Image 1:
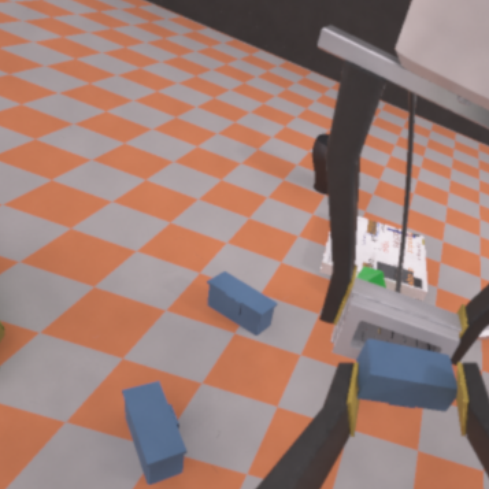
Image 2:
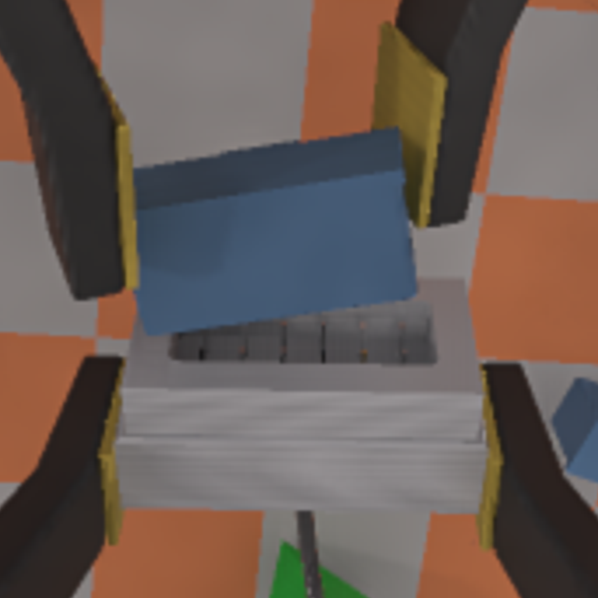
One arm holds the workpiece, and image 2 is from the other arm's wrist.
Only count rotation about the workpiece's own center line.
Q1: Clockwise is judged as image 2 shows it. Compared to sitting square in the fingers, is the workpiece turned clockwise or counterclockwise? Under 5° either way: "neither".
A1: Clockwise

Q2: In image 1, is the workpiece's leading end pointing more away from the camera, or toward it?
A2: Away
